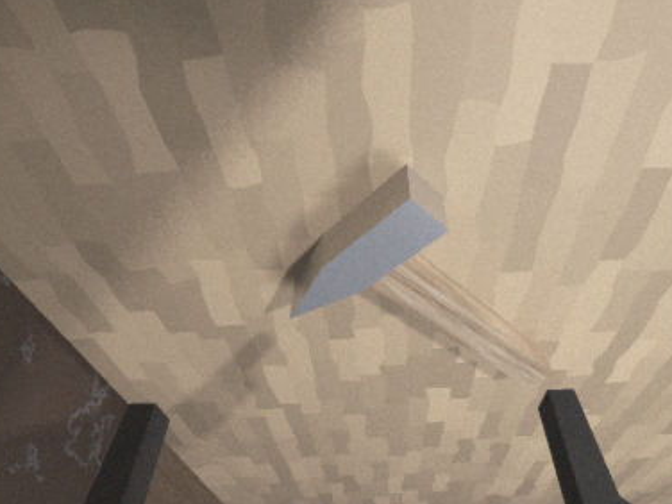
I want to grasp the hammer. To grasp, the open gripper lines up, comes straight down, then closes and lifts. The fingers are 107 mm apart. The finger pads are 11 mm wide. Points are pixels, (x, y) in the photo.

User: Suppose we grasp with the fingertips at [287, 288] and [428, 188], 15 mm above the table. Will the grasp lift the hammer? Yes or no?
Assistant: No
